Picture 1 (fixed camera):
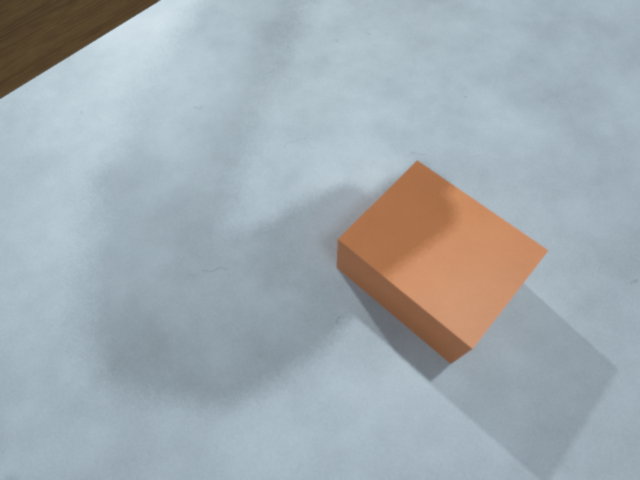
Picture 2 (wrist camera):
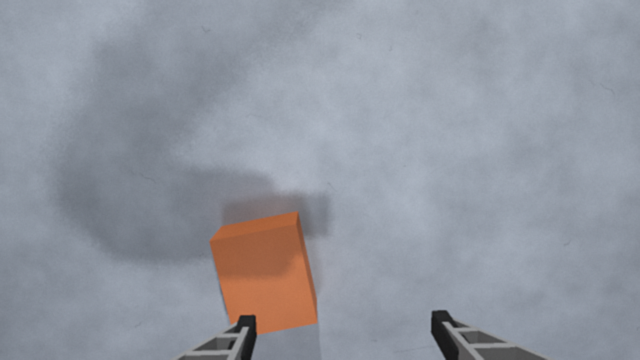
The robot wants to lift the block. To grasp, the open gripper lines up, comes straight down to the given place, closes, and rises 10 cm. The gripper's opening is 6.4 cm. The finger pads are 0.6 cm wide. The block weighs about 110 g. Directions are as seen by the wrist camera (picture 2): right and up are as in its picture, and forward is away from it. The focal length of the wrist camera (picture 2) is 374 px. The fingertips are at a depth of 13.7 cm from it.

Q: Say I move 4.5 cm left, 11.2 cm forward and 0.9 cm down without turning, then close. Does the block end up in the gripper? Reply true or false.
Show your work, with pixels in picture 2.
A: Open fingertips: (218, 273) and (314, 271)
Their height above the table: 2.0 cm
Way in: clear.
The fingers overlap it by 1.2 cm from their tips.
Width at the pads: 5.7 cm
Once gripped, the pads press on it about 10° from head-on.
Weight: about 110 g
Center of mass: (267, 272), 0.2 cm horizontally from the middle of where it's gripped
The pads can hold that.
Answer: true

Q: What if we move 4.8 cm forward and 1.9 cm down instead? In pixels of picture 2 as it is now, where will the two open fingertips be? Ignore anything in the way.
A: (273, 326) and (402, 323)

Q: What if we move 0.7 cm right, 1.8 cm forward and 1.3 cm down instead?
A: (281, 340) and (434, 336)

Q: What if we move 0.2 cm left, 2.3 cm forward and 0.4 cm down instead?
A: (260, 313) and (409, 310)

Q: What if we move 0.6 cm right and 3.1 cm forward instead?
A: (281, 298) and (422, 295)
